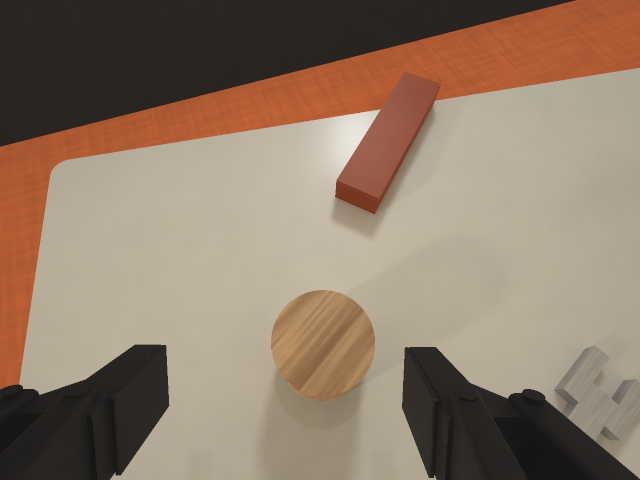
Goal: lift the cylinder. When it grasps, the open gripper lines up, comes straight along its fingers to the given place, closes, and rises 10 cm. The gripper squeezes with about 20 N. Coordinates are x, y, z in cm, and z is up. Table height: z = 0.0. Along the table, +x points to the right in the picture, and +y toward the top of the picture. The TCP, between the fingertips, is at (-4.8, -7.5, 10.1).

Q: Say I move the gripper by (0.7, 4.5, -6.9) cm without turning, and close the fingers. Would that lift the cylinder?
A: Yes.
